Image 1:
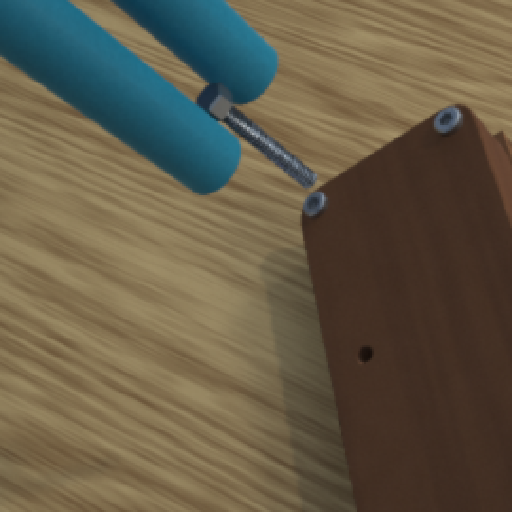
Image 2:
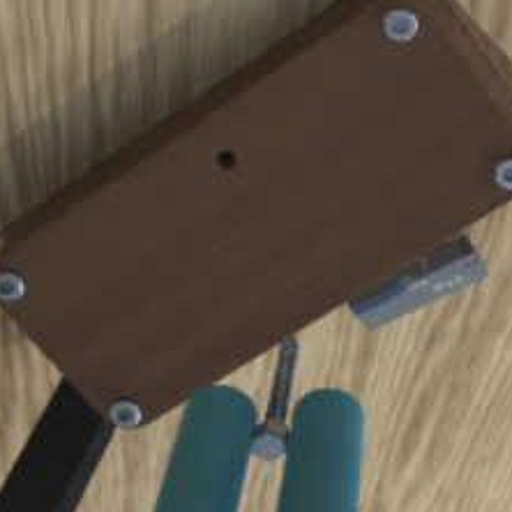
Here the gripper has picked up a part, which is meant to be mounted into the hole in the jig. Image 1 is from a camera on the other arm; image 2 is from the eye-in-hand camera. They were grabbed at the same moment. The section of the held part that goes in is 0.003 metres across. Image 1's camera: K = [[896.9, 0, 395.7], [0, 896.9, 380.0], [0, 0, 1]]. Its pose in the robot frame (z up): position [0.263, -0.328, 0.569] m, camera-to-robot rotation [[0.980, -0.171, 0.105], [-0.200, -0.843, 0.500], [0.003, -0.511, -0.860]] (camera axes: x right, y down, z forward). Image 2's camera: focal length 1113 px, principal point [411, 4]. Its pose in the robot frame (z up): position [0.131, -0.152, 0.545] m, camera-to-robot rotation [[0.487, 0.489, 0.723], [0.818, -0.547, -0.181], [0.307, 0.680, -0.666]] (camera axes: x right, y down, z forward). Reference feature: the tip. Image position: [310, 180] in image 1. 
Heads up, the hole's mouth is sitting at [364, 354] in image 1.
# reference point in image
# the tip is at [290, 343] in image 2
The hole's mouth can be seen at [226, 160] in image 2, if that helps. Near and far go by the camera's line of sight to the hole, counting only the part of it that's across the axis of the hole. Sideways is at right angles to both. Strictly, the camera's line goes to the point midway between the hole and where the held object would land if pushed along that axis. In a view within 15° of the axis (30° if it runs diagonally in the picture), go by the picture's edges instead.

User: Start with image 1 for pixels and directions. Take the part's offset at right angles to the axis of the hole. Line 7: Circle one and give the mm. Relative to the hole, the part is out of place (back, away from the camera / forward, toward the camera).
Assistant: Forward, toward the camera, 4.3 mm
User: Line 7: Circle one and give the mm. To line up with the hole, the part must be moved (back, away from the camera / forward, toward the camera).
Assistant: Back, away from the camera, 4.3 mm
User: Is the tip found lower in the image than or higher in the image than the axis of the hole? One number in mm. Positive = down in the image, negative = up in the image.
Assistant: -19.2
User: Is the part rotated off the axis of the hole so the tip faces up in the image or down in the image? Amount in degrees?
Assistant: up, 1 degree
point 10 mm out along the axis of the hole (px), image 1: [335, 335]
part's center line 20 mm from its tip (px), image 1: [224, 111]
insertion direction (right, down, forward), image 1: [0.53, 0.34, 0.78]
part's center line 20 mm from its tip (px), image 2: [272, 430]
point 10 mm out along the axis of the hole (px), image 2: [216, 185]
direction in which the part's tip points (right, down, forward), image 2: [0.02, -0.29, 0.96]
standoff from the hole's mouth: 40.3 mm
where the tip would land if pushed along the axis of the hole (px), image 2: [314, 216]
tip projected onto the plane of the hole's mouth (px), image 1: [435, 285]
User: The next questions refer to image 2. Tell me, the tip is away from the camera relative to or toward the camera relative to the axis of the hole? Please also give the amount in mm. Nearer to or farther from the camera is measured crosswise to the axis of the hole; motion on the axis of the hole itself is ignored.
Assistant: away, 6.5 mm
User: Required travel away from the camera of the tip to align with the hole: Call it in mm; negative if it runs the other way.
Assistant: -6.5
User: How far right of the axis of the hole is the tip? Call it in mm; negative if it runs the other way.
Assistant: 18.6
